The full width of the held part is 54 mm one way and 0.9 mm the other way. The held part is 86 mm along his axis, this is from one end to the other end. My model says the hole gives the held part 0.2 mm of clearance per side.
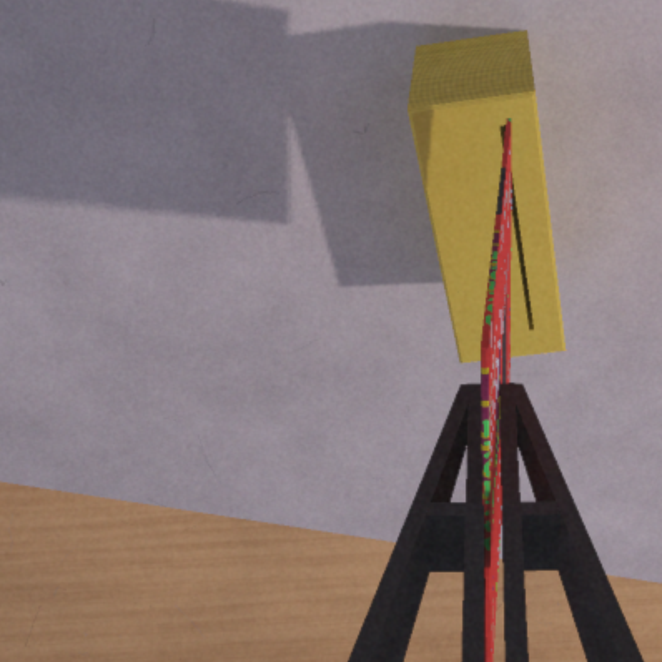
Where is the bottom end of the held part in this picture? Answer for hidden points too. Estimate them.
x=508, y=246
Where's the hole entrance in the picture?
x=518, y=235
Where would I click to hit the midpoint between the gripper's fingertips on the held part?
x=491, y=398
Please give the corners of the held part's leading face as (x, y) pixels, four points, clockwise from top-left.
x=506, y=124, x=511, y=124, x=510, y=354, x=506, y=354
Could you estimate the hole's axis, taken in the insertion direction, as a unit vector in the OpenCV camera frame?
[-0.01, -0.60, 0.80]
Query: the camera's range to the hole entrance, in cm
21.3 cm
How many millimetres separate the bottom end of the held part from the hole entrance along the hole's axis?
18.9 mm
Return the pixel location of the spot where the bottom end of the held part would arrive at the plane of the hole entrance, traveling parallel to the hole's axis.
x=506, y=201
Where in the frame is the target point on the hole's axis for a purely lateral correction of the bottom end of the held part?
x=521, y=282
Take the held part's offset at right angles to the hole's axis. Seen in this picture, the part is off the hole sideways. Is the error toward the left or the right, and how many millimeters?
Toward the left, 2.1 mm
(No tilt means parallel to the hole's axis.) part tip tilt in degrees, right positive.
3
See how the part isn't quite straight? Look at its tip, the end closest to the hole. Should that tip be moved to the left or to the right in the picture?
Left
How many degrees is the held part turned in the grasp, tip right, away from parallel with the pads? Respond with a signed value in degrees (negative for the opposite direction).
+3
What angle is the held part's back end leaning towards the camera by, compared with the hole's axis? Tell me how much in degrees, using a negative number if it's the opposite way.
+8
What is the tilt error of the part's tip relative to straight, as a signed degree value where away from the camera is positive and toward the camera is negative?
+8°
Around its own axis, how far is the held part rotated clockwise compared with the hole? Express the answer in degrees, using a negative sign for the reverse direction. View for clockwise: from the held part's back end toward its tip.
+7
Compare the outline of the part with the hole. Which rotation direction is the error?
Clockwise
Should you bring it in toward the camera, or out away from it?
Out away from it
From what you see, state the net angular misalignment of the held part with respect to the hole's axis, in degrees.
8°
